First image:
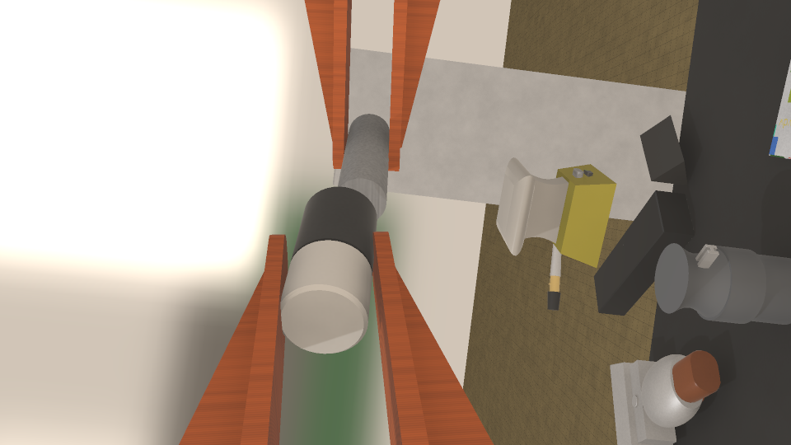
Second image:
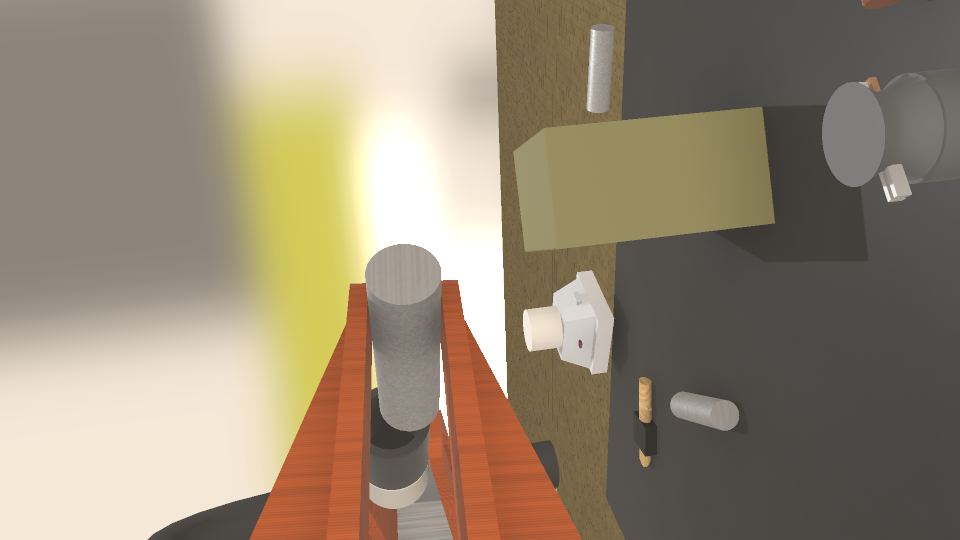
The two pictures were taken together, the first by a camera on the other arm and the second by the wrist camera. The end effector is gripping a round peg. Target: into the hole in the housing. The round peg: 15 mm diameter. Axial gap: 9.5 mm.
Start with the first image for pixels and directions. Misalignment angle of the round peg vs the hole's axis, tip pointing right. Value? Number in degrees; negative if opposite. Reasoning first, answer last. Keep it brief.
Tip at (360, 201)
50 mm back along its center line: (368, 138)
If it were straight, that would be at (370, 129)
The difference has a component of 0.1 px left
At about 2.81 px/mm, that's 0.1 / 2.81 = 0.0 mm
Its back end leans asin(0.0 / 50) = 0° that way
Answer: 0
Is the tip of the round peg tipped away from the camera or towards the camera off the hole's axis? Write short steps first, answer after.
Tip at (360, 201)
50 mm back along its center line: (368, 138)
If it were straight, that would be at (370, 129)
The difference has a component of 9.0 px away from the camera
At about 2.55 px/mm, that's 9.0 / 2.55 = 3.5 mm
Its back end leans asin(3.5 / 50) = 4° that way, so its tip points towards the camera
Answer: Towards
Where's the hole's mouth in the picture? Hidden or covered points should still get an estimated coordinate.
(340, 217)
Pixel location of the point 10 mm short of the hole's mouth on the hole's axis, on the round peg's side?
(343, 199)
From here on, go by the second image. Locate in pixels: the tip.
(409, 403)
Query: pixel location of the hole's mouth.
(390, 420)
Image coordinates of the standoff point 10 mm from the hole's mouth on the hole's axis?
(389, 404)
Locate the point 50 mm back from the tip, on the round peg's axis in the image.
(404, 287)
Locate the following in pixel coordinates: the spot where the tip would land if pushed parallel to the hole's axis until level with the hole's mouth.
(410, 418)
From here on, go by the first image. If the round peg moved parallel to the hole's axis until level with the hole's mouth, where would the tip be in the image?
(358, 219)
